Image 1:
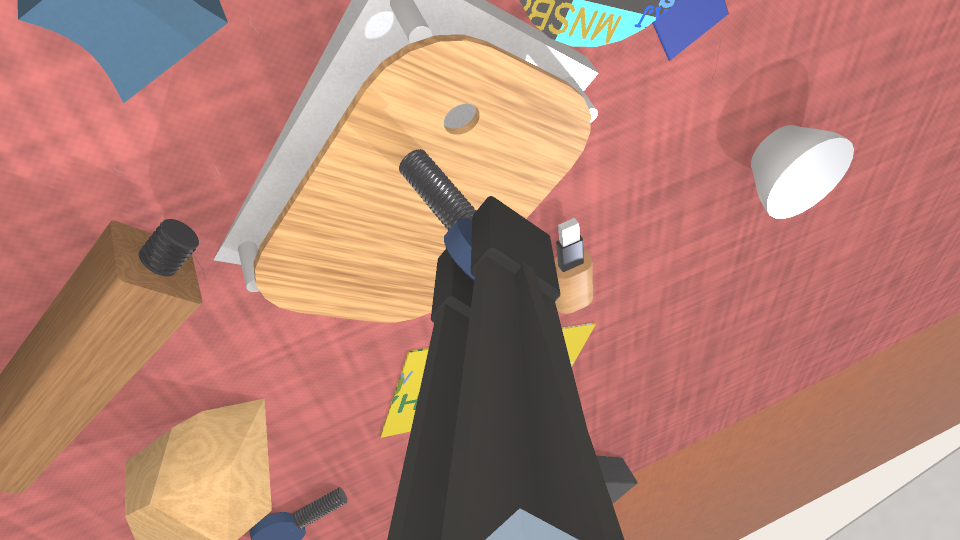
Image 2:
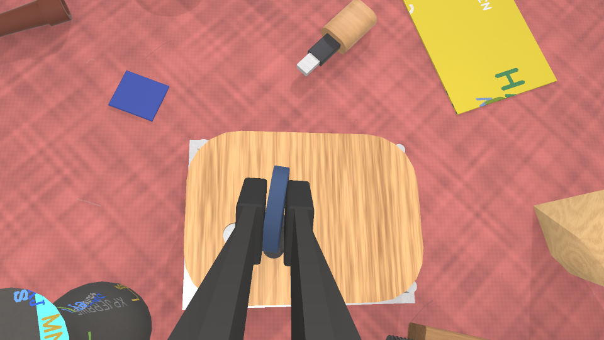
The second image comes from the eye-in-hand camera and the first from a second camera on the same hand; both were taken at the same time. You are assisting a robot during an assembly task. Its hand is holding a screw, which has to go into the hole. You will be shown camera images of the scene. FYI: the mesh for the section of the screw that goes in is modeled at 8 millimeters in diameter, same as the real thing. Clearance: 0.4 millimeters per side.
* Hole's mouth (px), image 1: (461, 119)
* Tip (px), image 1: (412, 161)
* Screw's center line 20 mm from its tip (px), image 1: (461, 220)
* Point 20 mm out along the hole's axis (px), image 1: (493, 177)
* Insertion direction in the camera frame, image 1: [-0.36, -0.74, 0.57]
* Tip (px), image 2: (273, 248)
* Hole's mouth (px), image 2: (235, 234)
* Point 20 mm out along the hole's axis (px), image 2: (235, 227)
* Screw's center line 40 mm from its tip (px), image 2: (277, 195)
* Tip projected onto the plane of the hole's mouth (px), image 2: (273, 249)
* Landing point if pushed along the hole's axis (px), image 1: (410, 157)
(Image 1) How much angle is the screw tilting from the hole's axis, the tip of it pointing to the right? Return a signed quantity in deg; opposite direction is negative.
-12.5
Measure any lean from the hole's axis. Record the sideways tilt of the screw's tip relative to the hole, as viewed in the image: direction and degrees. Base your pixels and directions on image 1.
Left, 12.5°
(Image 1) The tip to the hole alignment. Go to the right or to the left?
Right
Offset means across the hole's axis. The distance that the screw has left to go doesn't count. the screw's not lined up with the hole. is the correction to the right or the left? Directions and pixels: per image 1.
to the right
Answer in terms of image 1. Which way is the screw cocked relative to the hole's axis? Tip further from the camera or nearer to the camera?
Nearer
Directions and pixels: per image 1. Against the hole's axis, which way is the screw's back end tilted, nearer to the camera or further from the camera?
Further
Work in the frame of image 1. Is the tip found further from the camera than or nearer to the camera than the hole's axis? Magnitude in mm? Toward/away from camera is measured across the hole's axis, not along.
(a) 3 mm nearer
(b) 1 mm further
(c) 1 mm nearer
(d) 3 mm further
d
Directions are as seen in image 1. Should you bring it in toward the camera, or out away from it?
In toward the camera
